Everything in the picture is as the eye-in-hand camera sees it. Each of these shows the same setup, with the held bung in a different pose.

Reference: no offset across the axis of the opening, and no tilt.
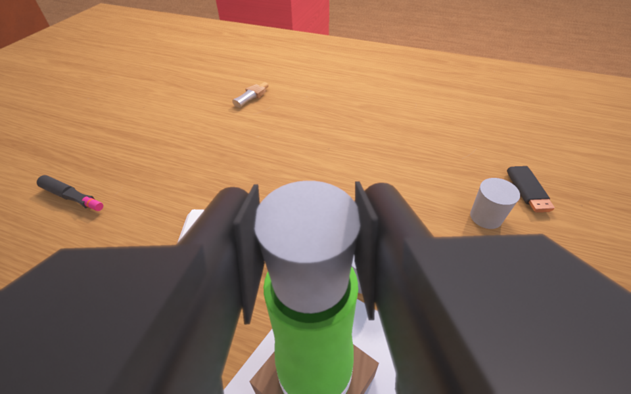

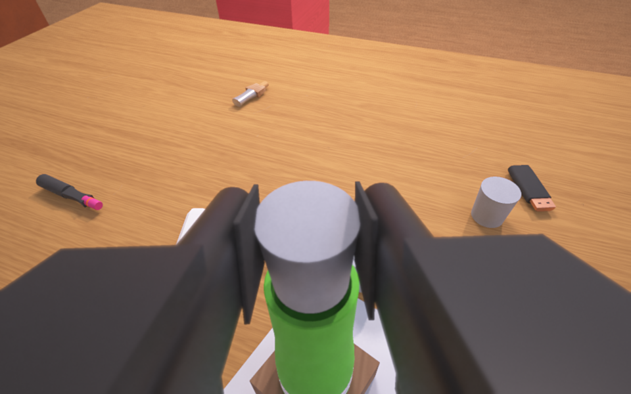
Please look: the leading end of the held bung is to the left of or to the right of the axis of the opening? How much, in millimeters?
0.0 mm
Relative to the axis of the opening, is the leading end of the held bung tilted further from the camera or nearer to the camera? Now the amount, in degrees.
0°
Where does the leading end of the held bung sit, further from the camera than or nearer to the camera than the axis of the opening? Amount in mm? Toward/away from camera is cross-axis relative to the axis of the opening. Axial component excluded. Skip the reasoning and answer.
0.0 mm

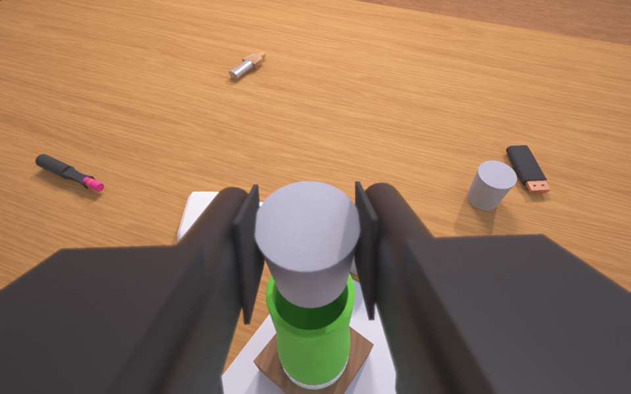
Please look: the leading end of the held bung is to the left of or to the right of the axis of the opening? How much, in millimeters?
right, 0.7 mm
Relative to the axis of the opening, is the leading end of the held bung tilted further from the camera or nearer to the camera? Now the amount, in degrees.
0°
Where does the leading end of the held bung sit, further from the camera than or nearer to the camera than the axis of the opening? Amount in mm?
further, 2.0 mm

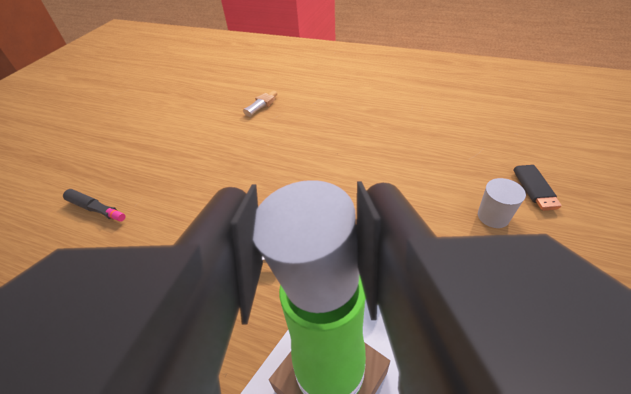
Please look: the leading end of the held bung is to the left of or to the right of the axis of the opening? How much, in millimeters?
0.0 mm
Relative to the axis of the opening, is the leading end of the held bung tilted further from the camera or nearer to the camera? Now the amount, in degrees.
nearer, 1°
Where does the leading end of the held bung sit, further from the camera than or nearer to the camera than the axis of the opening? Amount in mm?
nearer, 4.0 mm

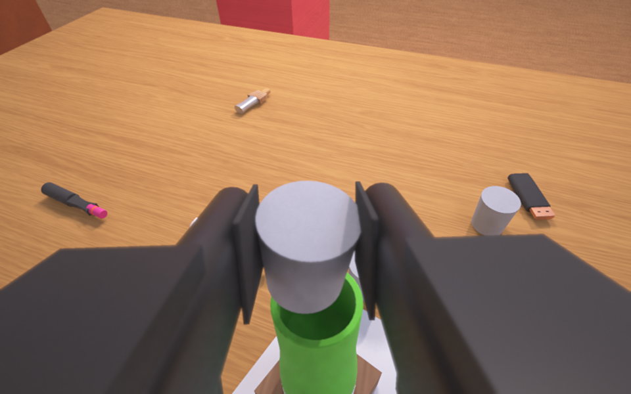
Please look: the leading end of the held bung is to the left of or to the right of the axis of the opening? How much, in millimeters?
left, 3.2 mm
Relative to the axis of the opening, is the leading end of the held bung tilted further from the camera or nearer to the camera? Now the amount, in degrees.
nearer, 1°
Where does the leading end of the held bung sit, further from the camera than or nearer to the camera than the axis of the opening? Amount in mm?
further, 2.6 mm

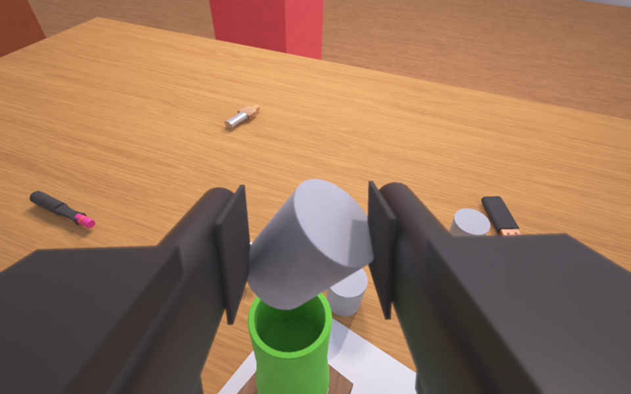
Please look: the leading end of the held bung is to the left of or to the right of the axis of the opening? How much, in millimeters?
left, 2.7 mm

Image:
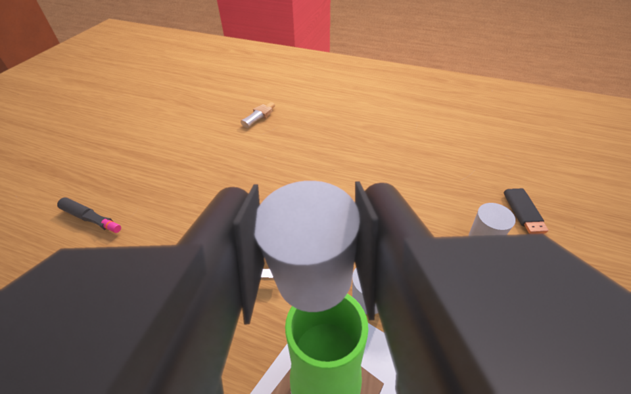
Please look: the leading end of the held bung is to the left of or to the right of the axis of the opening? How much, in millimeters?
left, 3.7 mm
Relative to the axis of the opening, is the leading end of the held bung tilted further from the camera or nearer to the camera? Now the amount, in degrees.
further, 2°
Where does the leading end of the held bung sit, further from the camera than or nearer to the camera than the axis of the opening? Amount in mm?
further, 3.3 mm

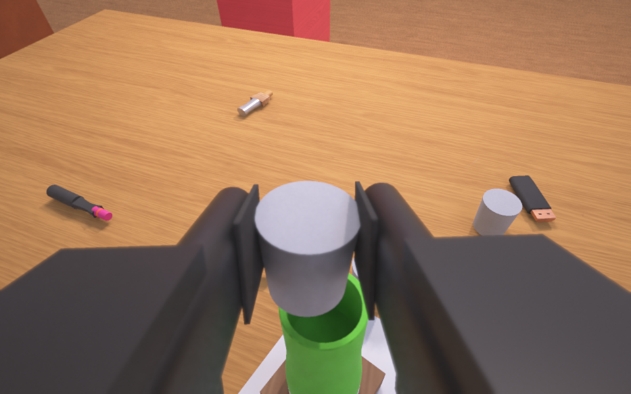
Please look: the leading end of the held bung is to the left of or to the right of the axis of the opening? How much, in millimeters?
left, 4.9 mm
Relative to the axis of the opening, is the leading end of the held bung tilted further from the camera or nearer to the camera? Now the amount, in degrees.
nearer, 6°
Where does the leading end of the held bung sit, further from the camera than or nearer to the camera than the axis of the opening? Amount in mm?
further, 0.5 mm
